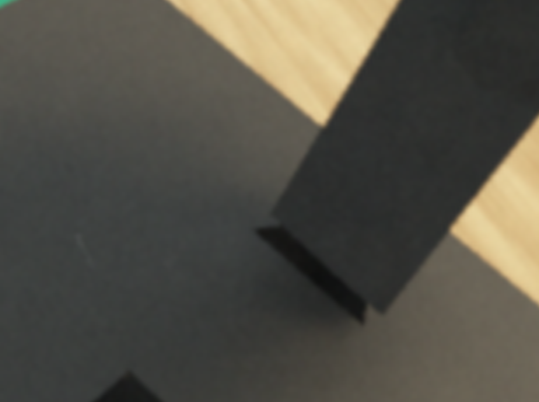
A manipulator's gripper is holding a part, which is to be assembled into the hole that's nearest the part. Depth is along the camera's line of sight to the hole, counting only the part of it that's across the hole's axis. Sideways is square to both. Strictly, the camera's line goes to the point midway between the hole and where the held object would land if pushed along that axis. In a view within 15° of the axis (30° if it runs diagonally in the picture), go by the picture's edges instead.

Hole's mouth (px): (332, 253)
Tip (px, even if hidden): (347, 246)
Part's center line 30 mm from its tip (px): (436, 119)
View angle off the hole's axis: 38 degrees
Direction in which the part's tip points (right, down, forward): [-0.40, 0.63, 0.66]
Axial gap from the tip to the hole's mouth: 4.0 mm
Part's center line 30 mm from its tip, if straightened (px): (414, 127)
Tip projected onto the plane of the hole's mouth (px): (339, 260)

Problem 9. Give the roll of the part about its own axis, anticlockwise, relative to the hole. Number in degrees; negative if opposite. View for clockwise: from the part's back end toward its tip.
0

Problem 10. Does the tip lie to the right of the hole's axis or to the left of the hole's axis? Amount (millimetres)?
Right, 1.6 mm

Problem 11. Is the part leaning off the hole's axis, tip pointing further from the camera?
No

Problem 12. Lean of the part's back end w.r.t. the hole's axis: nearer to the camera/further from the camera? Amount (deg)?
Further, 7 degrees

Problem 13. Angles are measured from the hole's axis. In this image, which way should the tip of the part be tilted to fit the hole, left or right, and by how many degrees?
Right, 4 degrees

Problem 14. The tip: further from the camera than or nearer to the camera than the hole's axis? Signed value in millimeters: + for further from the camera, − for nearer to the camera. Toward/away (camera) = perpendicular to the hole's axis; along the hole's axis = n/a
-0.4
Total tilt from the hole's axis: 8 degrees
